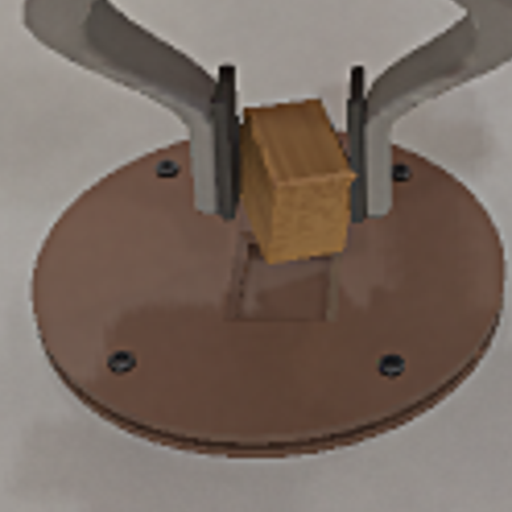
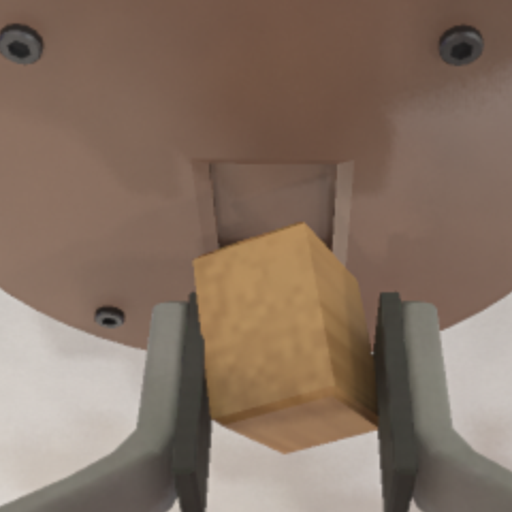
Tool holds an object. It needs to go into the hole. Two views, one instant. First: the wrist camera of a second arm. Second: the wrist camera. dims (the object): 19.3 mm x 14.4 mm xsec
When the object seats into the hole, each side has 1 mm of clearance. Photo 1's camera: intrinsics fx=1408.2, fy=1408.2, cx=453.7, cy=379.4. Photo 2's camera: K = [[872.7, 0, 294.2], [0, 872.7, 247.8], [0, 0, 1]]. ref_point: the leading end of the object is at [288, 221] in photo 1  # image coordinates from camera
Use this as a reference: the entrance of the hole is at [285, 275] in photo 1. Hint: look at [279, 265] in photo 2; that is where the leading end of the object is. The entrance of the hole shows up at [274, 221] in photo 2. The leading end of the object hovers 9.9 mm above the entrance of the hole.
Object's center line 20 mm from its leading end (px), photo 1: [298, 142]
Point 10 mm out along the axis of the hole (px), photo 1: [282, 233]
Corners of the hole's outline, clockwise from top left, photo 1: [247, 238], [333, 239], [326, 314], [235, 313]
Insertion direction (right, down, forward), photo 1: [-0.02, 0.70, 0.71]
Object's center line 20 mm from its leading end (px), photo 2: [304, 419]
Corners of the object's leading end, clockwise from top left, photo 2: [201, 254], [299, 221], [349, 275], [261, 302]
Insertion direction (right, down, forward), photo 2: [0.00, -0.81, 0.59]
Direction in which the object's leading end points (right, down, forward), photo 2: [-0.15, -0.88, 0.45]
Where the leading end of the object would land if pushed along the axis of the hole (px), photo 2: [280, 204]
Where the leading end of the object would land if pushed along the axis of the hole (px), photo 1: [291, 262]
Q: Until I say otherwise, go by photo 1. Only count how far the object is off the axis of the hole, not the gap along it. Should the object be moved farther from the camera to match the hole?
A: No
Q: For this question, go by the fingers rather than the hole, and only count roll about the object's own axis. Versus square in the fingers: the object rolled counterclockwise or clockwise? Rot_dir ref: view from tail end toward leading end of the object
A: Counterclockwise
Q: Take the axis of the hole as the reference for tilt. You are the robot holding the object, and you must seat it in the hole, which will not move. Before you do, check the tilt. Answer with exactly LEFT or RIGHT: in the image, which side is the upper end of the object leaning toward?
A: RIGHT
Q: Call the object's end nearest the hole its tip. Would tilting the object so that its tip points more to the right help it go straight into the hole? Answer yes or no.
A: yes
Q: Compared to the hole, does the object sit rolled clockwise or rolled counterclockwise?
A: Counterclockwise
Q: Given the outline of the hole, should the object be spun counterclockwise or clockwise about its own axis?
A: Clockwise
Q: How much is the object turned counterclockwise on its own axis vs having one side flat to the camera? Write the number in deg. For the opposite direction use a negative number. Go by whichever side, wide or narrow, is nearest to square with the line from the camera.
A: 23
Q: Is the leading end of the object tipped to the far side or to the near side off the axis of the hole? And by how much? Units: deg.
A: Far side, 10°
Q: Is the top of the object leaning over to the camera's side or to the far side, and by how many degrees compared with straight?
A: To the camera's side, 10 degrees.
